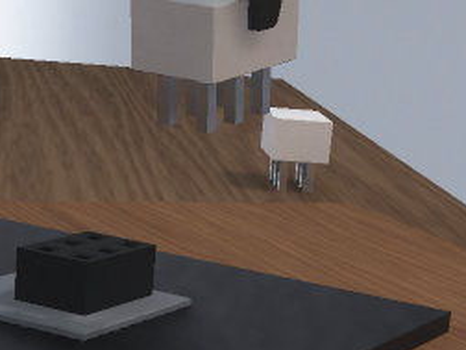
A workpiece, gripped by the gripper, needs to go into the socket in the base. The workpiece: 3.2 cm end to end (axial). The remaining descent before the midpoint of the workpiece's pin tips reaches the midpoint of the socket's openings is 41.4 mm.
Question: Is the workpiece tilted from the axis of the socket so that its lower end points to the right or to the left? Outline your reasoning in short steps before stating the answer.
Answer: Lower end at [214, 118]
20 mm back along its center line: [215, 39]
If it were straight, that would be at [221, 38]
The difference has a component of 5.8 px to the left
At about 3.96 px/mm, that's 5.8 / 3.96 = 1.5 mm
Its top leans asin(1.5 / 20) = 4° that way, so its lower end points to the right
Answer: right

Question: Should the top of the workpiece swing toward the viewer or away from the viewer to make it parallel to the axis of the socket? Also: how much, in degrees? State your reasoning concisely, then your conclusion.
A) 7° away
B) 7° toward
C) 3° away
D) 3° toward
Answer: If it were straight, the workpiece would be seen about 83° from end-on
It's seen about 76° from end-on
Its top leans 83 - 76 = 7° toward the viewer, so its lower end points away from the viewer
Answer: A

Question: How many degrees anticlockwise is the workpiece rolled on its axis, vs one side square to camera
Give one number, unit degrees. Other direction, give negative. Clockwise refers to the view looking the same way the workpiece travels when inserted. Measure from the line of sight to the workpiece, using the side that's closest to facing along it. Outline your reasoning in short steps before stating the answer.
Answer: Across its lower end, its midline runs from [190, 113] to [239, 123]
Square to the camera, that would run from [184, 117] to [244, 118]
So it's rolled about 36° clockwise
Answer: -36
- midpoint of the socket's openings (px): [88, 245]
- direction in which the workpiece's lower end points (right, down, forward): [-0.02, 0.90, 0.43]
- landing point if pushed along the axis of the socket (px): [200, 275]
